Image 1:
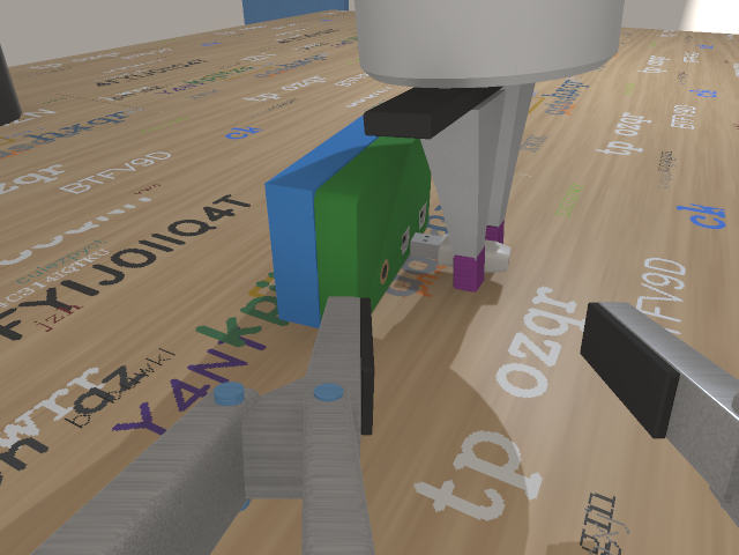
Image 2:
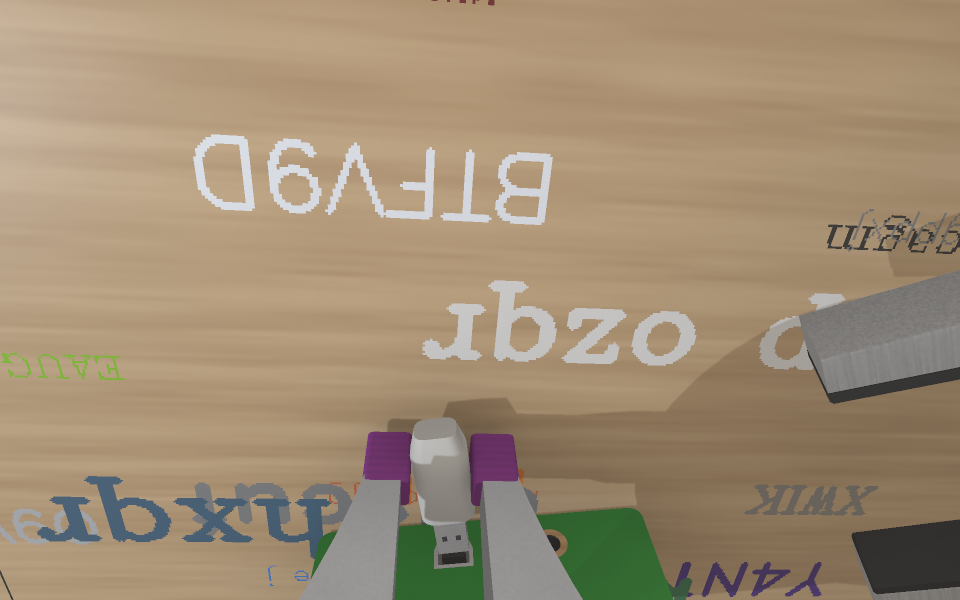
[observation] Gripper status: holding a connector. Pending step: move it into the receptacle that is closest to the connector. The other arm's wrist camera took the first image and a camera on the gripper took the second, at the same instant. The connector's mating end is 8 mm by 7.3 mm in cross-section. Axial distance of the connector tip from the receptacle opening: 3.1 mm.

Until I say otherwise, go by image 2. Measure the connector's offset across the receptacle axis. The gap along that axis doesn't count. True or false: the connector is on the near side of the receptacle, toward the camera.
False

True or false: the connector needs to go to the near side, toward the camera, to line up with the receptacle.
True

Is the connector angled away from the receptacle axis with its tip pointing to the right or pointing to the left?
right

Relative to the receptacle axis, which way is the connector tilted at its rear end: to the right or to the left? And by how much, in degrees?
left, 2°

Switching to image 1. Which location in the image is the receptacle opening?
(405, 241)

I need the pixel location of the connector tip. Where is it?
(412, 244)

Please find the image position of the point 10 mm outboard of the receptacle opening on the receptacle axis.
(428, 245)

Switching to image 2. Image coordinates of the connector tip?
(453, 541)

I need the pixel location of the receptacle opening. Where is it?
(453, 551)

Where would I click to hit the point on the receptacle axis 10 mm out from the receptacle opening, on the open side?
(450, 525)

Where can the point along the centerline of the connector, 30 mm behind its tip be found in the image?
(439, 458)

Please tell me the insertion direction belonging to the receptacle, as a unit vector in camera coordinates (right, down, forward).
[0.05, 0.88, 0.48]

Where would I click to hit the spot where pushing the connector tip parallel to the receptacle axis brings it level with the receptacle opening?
(454, 549)

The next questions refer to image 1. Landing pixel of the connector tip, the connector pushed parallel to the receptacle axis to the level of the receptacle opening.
(405, 243)
